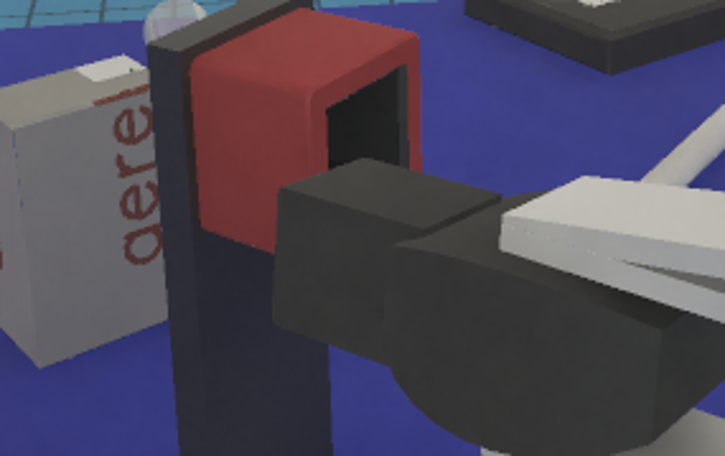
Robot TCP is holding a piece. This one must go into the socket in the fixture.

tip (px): (315, 237)
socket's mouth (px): (370, 148)
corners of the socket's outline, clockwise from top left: (330, 112), (403, 70), (405, 181), (335, 229)
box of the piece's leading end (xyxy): [271, 159, 357, 318]
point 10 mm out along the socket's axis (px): (443, 169)
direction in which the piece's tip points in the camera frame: [-0.79, -0.15, 0.60]
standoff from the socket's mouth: 8 mm
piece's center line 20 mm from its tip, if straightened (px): (486, 294)
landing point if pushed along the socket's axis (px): (254, 216)
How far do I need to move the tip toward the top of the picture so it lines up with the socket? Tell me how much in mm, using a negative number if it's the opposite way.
11
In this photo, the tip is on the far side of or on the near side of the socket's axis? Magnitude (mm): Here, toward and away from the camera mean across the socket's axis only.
18 mm to the near side
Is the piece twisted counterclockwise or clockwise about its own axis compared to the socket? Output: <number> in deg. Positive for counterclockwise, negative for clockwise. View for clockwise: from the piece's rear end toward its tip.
-9.9
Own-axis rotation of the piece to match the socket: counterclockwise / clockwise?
counterclockwise
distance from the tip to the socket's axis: 21 mm
